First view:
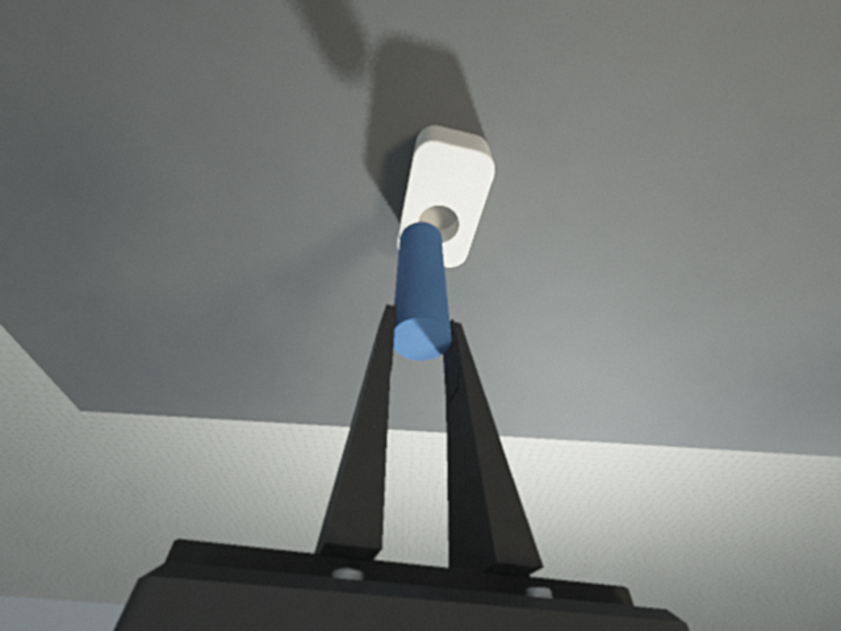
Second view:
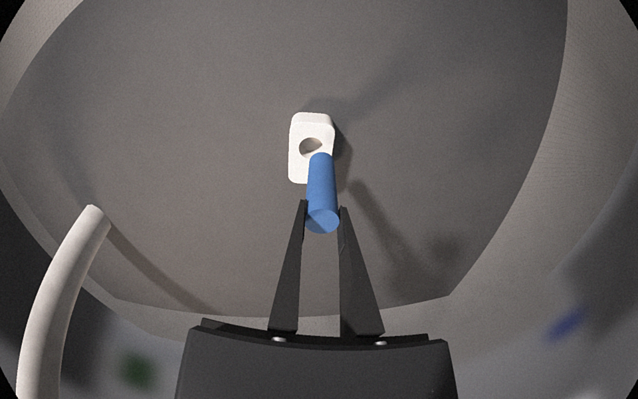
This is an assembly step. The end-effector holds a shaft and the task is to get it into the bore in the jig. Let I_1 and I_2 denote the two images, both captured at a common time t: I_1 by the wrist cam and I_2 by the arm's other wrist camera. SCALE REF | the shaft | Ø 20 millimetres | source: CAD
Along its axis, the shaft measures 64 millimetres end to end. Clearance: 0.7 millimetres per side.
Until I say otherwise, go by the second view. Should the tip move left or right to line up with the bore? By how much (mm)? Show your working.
Tip at (321, 163), bore at (310, 148)
Gap along the axis ≈ 22.0 mm
Pushed straight in, it lands at (320, 149)
Its miss has a component of 9.4 px right
Scale that way ≈ 1.16 px/mm
Offset = 9.4 / 1.16 = 8.1 mm
=> 8.1 mm left

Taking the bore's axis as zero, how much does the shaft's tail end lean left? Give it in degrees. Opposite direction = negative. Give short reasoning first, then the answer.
Tip at (321, 163)
50 mm back along its center line: (321, 205)
If it were straight, that would be at (325, 205)
The difference has a component of 4.2 px left
At about 1.64 px/mm, that's 4.2 / 1.64 = 2.6 mm
Its tail end leans asin(2.6 / 50) = 3° that way, so its tip points right
=> 3

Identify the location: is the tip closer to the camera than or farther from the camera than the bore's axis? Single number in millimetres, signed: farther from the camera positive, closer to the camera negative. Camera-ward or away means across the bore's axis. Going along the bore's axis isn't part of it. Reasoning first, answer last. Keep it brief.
The second view: tip at (321, 163), bore at (310, 148)
The first view: tip at (420, 241), bore at (438, 224)
Let g be the gap along the axis, d the offset away from the second view's camera, and s the offset to the right in the second view
s ≈ 8.1 mm
In the second view it looks 11.7 mm out along the axis: 0.46 g + 0.88 d - 0.04 s = 11.7
In the first view it looks 7.5 mm out along the axis: 0.44 g - 0.89 d - 0.06 s = 7.5
Solving: g = 22.3 mm, d = 2.0 mm
=> 2.0

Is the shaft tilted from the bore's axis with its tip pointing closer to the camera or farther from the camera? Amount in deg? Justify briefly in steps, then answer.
If it were straight, the shaft would be seen about 32° from end-on
It's seen about 31° from end-on
Its tail end leans 32 - 31 = 1° closer to the camera, so its tip points farther from the camera
=> 1° farther
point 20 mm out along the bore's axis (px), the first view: (438, 244)
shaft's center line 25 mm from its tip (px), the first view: (421, 272)
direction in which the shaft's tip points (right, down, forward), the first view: [0.00, -0.66, 0.75]
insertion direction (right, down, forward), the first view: [0.05, -0.64, 0.77]
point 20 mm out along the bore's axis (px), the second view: (311, 160)
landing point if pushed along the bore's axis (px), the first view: (423, 219)
